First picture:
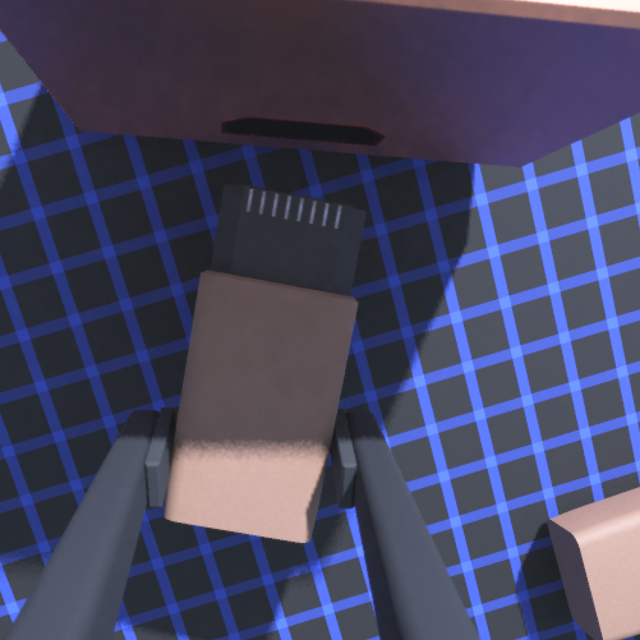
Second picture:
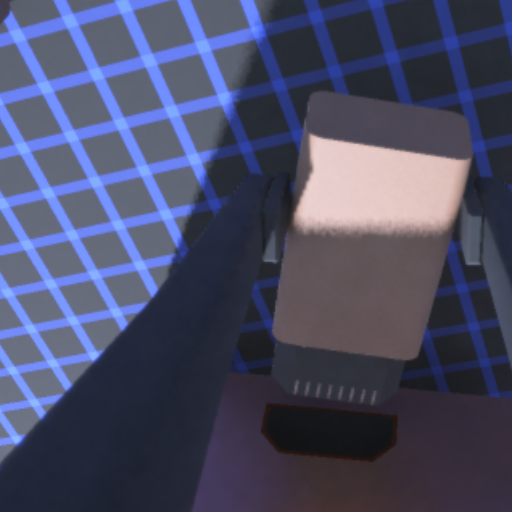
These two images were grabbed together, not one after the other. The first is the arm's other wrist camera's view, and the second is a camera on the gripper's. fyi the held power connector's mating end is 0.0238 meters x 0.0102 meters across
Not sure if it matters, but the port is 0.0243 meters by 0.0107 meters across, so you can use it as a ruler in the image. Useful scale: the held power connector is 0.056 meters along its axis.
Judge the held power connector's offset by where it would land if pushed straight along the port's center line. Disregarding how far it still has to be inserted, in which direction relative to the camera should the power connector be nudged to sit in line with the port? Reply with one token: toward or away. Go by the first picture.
toward
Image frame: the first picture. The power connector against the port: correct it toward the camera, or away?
toward the camera
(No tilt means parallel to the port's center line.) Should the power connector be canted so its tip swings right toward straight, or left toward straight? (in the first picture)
Left
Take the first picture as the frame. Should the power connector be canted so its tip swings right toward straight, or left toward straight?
Left
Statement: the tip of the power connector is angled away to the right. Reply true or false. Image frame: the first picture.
true
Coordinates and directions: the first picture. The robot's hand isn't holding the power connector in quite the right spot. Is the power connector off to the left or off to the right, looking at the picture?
It's off to the left.
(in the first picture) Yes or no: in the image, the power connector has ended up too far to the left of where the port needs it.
Yes
